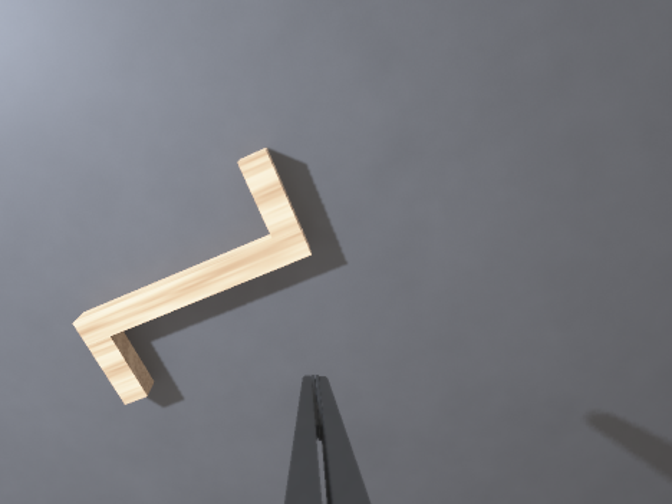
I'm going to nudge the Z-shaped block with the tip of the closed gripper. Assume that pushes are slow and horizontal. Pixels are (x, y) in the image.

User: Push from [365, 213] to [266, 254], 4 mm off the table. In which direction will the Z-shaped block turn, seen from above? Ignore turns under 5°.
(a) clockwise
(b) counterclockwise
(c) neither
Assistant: c
